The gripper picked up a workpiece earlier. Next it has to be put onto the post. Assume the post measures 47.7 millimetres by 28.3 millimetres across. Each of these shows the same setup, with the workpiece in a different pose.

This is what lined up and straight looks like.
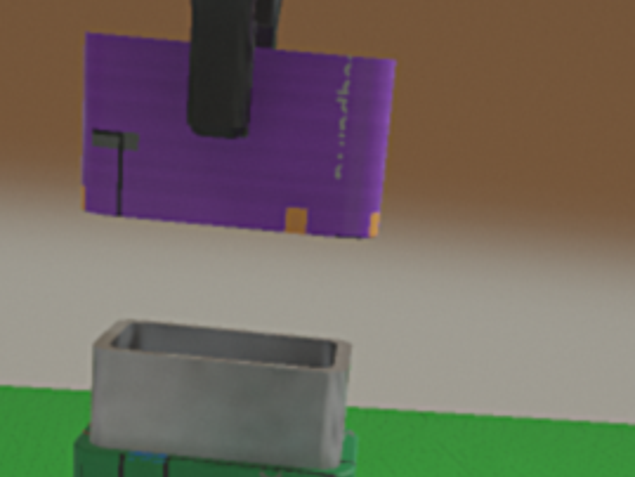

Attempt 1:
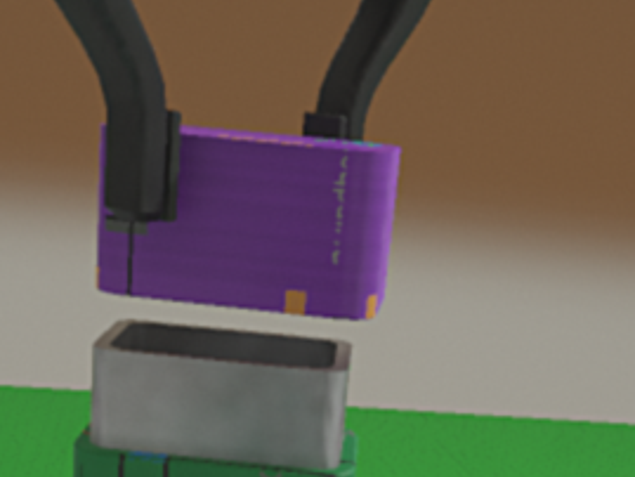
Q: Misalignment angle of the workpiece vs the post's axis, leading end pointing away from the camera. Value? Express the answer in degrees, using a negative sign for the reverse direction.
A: -1

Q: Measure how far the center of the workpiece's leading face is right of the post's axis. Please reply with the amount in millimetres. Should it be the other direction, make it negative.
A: 2.6

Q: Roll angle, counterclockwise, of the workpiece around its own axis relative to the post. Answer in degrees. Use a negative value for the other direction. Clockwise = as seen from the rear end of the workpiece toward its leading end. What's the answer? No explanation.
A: -4

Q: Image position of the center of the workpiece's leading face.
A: (244, 294)

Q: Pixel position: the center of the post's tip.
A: (227, 344)

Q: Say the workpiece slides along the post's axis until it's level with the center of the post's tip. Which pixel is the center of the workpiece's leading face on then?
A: (241, 338)

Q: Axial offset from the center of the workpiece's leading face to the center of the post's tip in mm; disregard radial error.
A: 8.8 mm

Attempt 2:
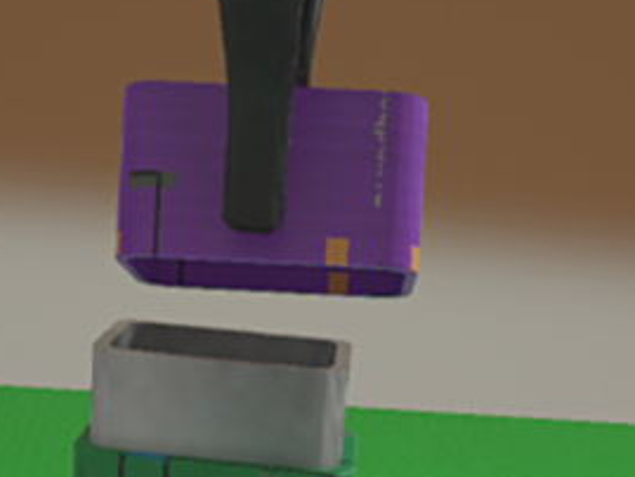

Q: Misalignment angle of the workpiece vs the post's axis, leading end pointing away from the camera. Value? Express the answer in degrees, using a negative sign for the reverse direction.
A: -20

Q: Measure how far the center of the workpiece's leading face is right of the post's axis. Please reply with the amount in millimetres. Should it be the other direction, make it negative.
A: 7.0

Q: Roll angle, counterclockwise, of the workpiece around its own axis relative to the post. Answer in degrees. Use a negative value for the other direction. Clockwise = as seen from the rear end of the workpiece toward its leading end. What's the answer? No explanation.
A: 0

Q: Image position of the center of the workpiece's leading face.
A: (269, 278)

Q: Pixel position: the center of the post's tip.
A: (227, 344)

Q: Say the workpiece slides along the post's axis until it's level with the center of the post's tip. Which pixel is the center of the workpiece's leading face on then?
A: (263, 356)

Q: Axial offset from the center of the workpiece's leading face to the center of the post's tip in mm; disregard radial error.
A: 14.6 mm

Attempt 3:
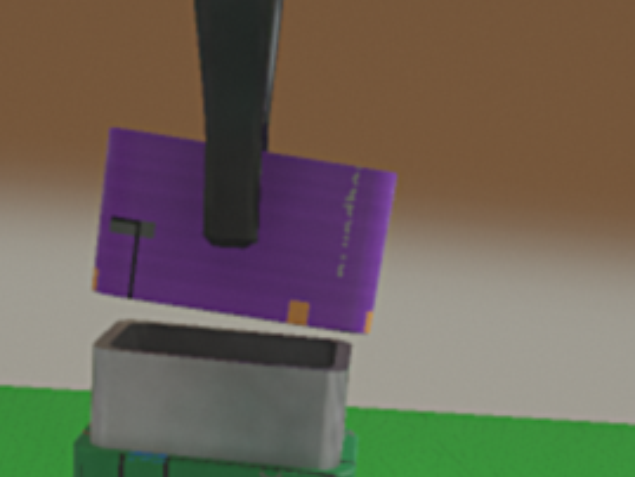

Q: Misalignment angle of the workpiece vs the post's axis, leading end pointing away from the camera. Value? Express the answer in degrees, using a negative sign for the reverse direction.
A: -6

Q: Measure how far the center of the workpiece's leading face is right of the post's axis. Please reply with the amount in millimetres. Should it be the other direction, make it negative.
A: 0.8

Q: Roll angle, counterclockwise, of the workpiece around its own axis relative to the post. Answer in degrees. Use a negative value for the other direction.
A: 4

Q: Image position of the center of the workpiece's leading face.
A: (233, 307)

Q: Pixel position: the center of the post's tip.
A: (227, 344)

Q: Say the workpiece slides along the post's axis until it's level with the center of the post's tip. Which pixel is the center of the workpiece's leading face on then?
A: (231, 336)

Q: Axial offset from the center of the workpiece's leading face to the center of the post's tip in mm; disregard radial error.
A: 5.8 mm

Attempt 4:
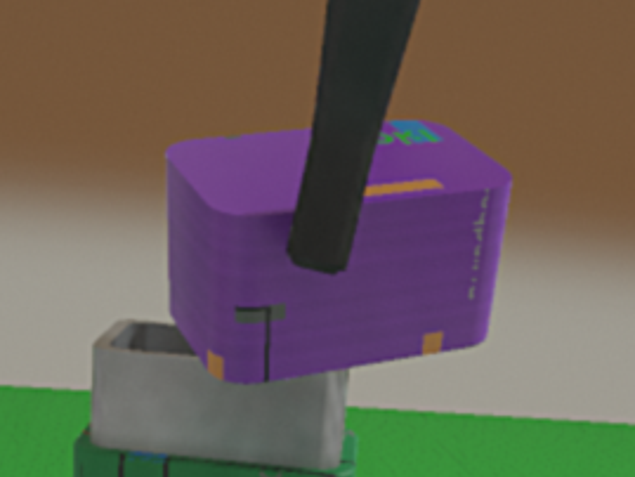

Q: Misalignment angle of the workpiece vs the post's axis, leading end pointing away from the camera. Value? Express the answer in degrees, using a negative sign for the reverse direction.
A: 16

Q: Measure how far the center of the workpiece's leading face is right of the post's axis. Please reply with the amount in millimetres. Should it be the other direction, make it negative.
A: 18.3

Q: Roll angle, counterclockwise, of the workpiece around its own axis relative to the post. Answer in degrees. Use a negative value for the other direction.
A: 27

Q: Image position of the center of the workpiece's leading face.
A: (327, 322)

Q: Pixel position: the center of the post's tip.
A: (227, 344)

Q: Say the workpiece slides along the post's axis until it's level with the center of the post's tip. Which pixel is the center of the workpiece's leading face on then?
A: (323, 367)

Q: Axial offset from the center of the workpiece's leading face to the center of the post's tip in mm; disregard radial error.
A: 8.5 mm

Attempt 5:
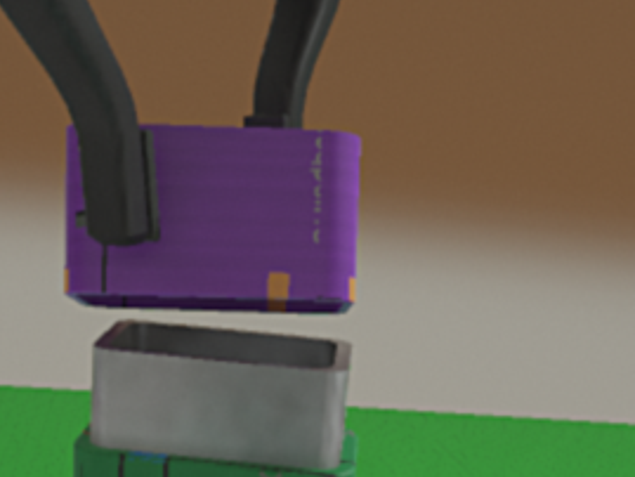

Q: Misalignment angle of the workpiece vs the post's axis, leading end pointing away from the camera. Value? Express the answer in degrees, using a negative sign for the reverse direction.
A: -16

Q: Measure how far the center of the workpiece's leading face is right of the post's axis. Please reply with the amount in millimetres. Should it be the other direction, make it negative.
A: -3.3

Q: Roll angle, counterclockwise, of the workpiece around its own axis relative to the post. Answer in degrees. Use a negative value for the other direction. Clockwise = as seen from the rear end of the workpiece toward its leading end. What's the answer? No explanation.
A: 5

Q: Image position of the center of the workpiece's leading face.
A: (212, 304)

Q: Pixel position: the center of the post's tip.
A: (227, 344)

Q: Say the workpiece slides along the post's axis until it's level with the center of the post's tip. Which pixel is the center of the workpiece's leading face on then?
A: (210, 342)

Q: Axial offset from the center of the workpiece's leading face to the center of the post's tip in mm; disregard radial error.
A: 7.3 mm

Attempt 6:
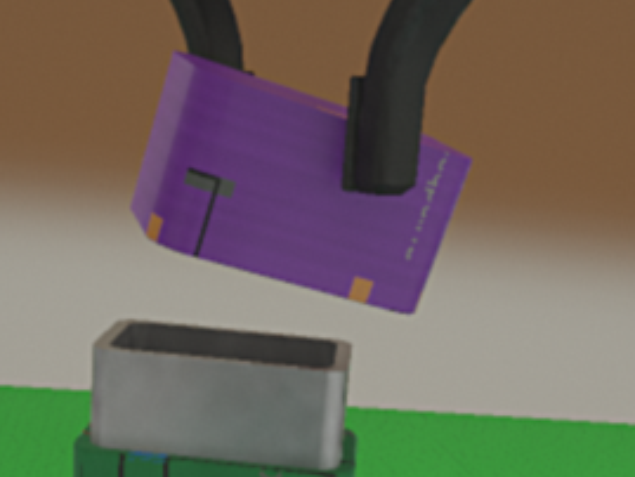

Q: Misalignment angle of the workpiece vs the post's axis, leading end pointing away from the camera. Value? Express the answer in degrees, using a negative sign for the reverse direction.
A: 2

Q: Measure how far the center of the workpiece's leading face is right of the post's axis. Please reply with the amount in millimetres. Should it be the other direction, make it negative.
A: 7.4

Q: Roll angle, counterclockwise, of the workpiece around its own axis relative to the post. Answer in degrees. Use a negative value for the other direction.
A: 19

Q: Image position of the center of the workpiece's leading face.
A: (272, 260)

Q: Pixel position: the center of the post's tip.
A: (227, 344)

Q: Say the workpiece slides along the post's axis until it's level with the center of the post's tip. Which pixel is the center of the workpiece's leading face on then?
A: (265, 346)

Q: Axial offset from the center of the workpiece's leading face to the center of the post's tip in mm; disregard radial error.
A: 16.5 mm

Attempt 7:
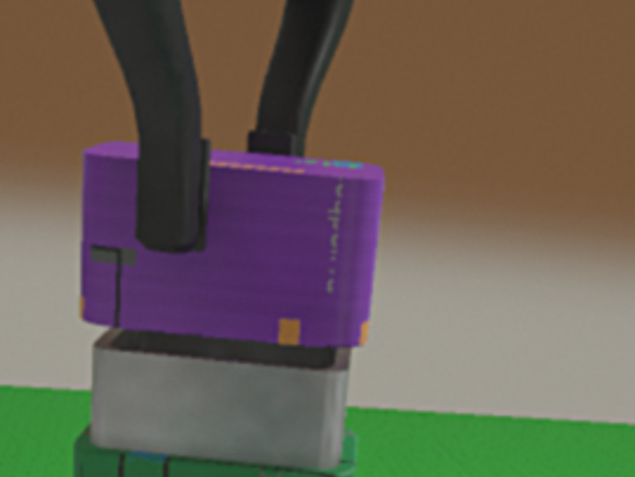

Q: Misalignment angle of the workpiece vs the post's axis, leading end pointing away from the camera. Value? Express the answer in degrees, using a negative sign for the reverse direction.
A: 0

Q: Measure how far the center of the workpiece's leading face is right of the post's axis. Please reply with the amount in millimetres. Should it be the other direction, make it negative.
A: -0.1

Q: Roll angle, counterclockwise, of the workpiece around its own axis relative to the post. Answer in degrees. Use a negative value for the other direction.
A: 1

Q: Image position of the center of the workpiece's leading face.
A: (228, 319)

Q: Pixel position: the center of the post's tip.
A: (227, 344)

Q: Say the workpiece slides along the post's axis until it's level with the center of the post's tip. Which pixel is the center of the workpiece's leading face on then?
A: (227, 344)

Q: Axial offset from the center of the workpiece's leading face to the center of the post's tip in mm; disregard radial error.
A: 4.9 mm
